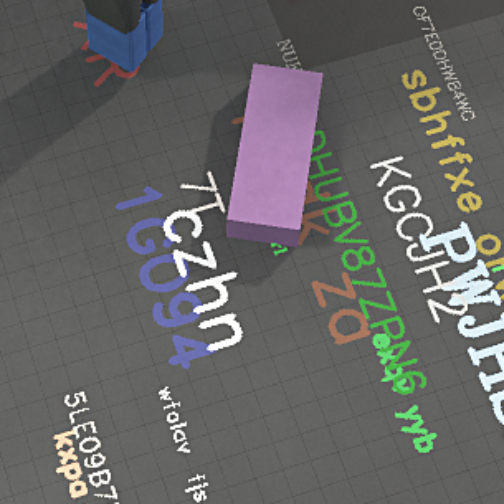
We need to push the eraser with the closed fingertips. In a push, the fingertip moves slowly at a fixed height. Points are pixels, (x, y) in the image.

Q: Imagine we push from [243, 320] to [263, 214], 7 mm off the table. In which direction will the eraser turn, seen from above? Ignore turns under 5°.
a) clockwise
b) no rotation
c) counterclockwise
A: b
